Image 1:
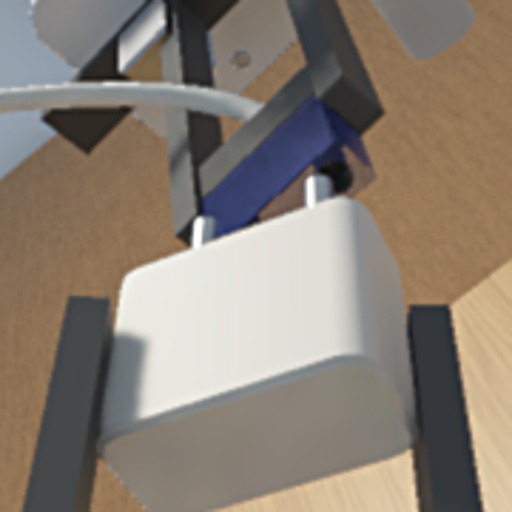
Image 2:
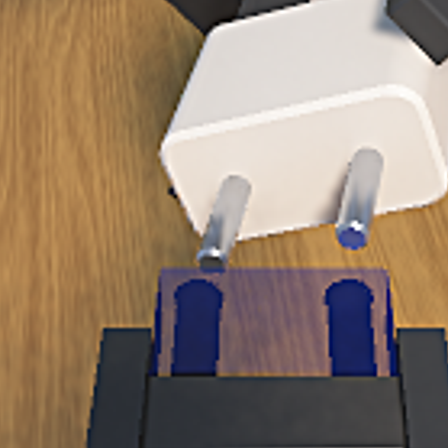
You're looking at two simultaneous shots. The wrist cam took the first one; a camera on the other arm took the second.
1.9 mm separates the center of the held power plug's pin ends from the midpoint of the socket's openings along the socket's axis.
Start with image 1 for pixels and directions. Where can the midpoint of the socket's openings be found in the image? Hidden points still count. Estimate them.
(291, 218)
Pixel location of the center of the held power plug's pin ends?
(262, 205)
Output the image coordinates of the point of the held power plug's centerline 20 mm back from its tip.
(260, 291)
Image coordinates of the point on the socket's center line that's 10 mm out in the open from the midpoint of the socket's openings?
(299, 252)
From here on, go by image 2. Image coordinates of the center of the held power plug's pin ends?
(280, 251)
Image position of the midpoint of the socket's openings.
(273, 298)
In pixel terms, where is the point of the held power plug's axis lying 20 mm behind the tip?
(304, 161)
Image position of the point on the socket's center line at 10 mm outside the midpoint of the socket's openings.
(273, 248)
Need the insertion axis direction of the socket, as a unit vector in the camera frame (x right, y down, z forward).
[0.00, 0.64, -0.76]
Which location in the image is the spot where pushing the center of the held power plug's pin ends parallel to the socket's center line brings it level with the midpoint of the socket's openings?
(280, 261)
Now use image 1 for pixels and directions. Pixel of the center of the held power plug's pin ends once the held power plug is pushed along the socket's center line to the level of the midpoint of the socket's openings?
(261, 199)
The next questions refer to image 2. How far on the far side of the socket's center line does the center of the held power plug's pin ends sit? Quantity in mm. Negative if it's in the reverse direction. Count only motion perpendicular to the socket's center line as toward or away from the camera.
-6
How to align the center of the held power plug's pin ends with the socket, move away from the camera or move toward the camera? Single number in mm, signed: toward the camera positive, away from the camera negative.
-6
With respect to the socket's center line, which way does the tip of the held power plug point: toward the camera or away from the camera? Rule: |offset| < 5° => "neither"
neither
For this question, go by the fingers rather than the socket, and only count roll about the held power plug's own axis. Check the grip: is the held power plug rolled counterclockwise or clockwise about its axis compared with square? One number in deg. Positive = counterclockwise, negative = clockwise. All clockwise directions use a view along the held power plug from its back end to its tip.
+26
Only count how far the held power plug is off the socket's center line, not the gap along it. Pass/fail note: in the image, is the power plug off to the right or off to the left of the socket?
Off to the right
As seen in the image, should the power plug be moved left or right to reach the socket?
Left
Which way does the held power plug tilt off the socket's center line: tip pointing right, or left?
left
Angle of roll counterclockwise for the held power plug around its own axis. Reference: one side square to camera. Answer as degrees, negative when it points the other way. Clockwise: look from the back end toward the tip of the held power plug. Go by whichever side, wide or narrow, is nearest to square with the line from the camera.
-31
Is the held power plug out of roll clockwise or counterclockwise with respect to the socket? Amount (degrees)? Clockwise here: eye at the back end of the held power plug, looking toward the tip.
20° clockwise
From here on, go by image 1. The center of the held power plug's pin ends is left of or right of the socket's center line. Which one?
left
